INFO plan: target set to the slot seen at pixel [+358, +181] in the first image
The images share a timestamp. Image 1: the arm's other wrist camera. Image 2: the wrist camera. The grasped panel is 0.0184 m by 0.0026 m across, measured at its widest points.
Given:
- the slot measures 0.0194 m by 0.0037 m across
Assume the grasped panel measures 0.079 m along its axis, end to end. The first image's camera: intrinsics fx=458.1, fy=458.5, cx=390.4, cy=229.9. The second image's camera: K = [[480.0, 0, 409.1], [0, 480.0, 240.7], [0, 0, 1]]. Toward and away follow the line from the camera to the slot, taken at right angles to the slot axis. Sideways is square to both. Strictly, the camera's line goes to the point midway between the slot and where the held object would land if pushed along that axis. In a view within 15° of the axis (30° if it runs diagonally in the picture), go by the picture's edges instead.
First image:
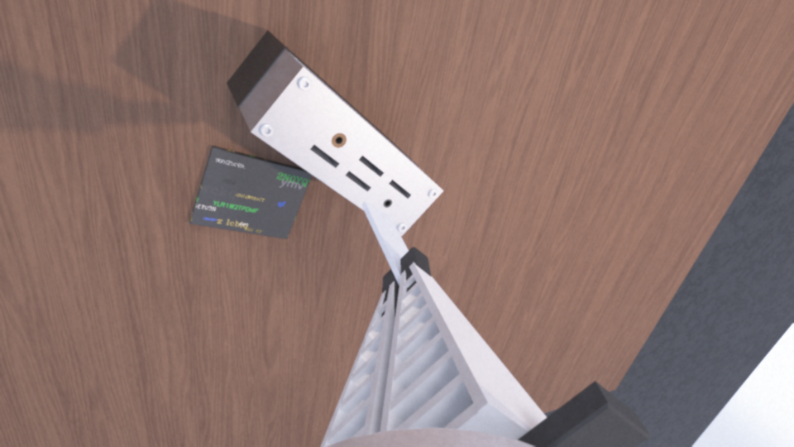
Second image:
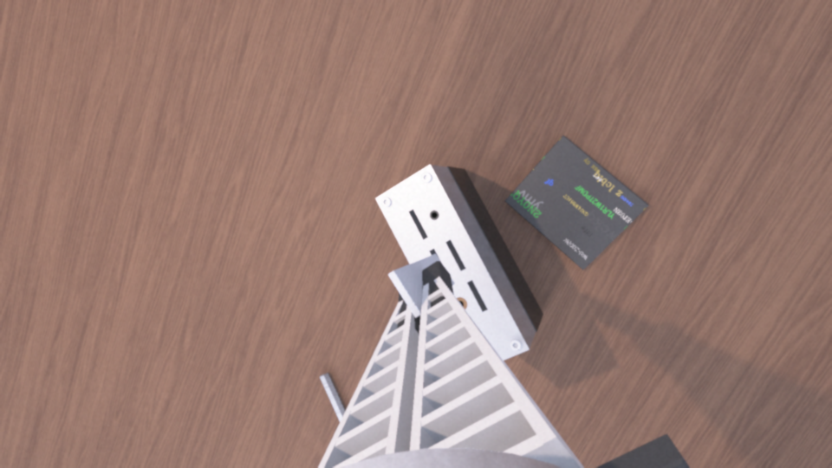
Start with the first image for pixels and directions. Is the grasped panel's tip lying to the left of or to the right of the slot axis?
left

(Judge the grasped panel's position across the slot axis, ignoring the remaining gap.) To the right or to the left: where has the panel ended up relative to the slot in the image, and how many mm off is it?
To the left, 2.1 mm

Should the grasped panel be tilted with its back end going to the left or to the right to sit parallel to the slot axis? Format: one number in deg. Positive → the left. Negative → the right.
-7

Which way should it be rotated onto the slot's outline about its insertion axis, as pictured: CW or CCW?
CW

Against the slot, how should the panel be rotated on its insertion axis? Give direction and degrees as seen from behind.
Clockwise 5°

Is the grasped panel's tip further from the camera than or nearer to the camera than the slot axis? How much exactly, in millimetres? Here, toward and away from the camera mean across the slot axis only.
nearer, 3.5 mm

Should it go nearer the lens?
No
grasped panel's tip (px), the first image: (375, 210)
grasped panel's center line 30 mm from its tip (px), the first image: (394, 247)
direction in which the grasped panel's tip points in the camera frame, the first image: [-0.31, -0.61, 0.73]
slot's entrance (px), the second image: (455, 255)
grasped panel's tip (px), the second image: (443, 269)
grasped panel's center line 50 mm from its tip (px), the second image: (422, 283)
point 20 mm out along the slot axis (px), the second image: (446, 260)
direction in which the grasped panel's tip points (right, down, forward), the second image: [0.24, -0.05, 0.97]
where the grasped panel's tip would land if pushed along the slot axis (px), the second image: (460, 260)
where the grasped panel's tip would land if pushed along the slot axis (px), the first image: (352, 179)
